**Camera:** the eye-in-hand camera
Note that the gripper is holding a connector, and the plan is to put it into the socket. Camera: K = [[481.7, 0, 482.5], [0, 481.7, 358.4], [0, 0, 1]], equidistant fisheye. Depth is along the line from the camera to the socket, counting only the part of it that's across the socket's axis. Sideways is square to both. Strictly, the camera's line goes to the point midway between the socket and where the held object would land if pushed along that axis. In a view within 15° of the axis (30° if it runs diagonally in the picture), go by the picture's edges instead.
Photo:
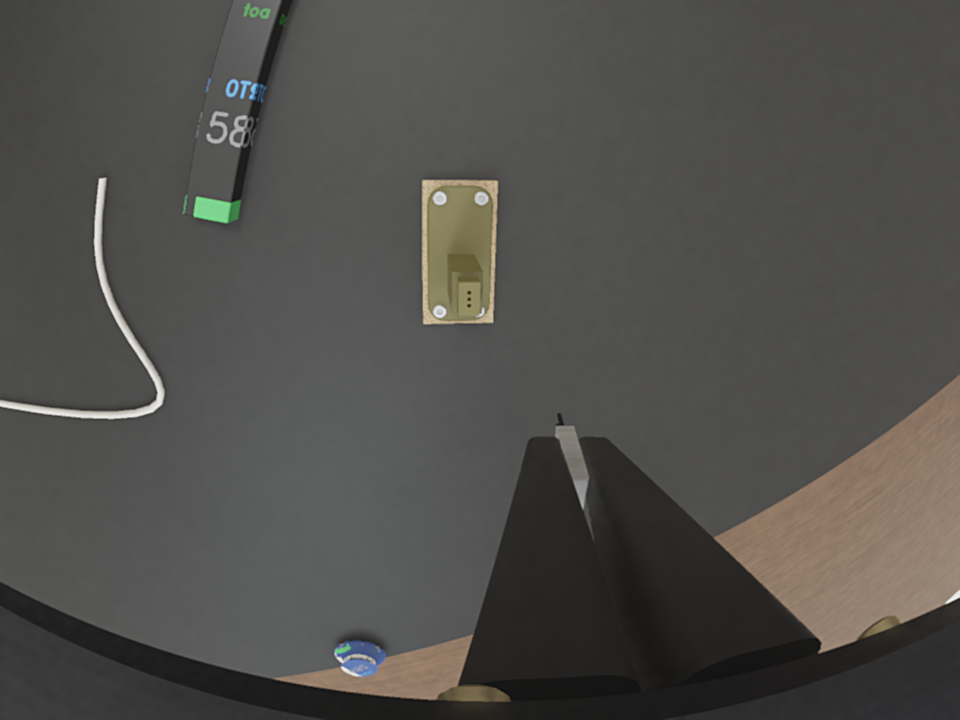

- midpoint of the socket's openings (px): (469, 299)
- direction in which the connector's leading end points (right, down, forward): [0.00, -0.41, 0.91]
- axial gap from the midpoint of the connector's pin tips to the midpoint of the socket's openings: 88 mm
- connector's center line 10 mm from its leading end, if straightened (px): (570, 452)
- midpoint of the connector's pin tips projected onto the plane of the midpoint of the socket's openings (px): (496, 300)
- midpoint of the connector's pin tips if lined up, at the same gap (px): (509, 426)
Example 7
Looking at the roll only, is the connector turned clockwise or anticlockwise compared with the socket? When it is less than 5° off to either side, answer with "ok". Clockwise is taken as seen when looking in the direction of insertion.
ok
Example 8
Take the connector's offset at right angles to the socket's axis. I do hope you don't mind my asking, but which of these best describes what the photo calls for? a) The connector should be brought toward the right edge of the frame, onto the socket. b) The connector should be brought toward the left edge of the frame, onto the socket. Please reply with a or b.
b
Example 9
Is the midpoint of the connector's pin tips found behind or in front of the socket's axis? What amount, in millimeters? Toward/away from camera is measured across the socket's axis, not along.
behind, 4 mm
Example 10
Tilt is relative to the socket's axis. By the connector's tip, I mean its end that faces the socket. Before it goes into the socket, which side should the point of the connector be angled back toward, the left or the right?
It should be angled back toward the left.
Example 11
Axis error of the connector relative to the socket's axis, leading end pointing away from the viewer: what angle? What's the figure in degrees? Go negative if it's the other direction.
3
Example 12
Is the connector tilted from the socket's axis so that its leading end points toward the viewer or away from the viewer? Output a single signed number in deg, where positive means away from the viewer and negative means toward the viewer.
3
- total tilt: 7°
